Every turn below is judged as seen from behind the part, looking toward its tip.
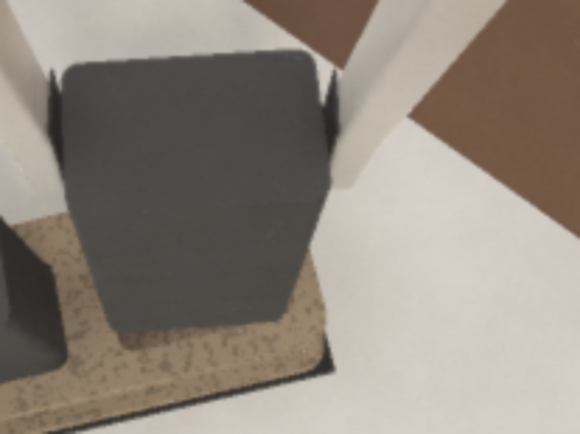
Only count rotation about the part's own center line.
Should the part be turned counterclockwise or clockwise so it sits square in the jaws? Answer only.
clockwise
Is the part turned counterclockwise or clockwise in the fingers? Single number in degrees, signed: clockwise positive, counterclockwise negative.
-4
